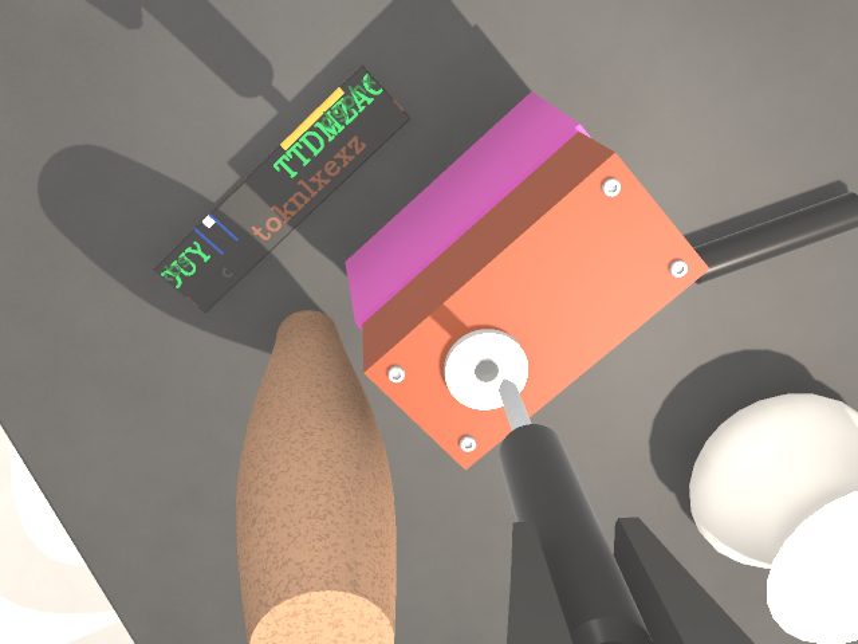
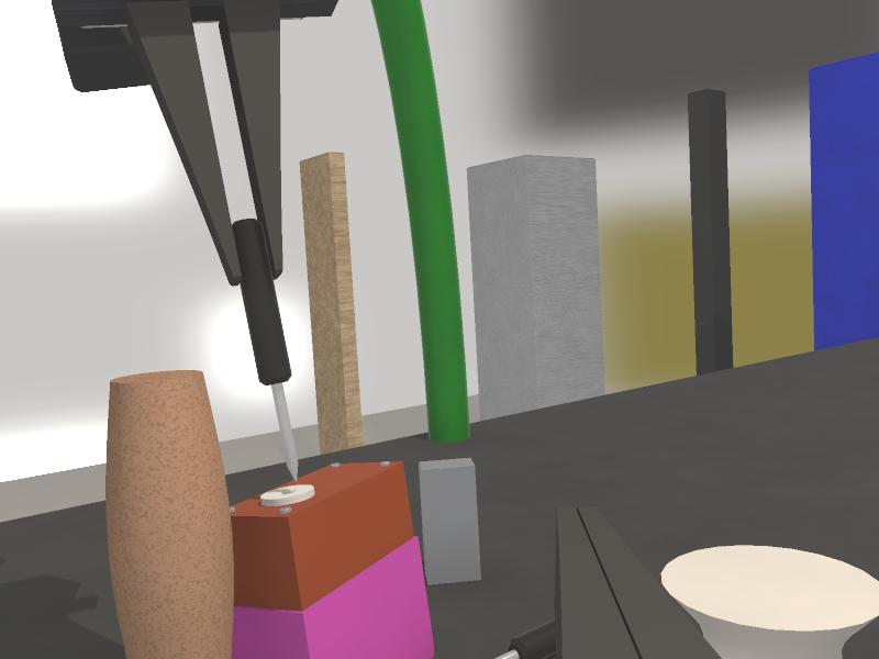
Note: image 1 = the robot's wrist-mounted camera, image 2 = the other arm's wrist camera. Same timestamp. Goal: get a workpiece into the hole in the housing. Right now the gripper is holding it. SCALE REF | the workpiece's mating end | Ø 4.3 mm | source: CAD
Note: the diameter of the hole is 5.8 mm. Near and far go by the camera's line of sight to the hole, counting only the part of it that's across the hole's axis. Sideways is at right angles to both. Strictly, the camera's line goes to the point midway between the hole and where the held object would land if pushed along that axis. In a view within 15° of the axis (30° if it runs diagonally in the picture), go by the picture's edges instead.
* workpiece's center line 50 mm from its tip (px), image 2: [270, 350]
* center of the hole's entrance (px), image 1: [486, 372]
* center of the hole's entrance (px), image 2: [287, 491]
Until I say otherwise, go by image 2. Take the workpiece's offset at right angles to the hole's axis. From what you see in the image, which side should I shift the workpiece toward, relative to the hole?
The left
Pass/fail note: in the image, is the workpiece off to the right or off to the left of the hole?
Off to the right
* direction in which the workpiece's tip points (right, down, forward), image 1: [-0.04, -0.30, 0.95]
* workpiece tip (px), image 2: [295, 481]
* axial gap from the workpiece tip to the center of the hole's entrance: 3.3 mm
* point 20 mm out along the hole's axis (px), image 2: [279, 439]
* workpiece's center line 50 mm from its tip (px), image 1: [540, 480]
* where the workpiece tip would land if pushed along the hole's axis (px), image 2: [297, 490]
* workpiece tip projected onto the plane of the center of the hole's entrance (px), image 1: [502, 374]
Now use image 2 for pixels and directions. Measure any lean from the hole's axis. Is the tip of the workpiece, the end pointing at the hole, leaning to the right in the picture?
Yes
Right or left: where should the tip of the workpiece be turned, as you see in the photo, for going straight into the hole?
left
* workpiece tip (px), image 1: [504, 379]
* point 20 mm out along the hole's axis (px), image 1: [500, 409]
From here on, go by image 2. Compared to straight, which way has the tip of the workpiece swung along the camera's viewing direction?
Toward the camera
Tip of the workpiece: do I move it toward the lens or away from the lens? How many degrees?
Away from the lens, 3°
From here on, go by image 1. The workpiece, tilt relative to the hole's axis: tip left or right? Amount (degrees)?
right, 1°
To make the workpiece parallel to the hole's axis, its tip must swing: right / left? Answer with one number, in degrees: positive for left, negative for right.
1
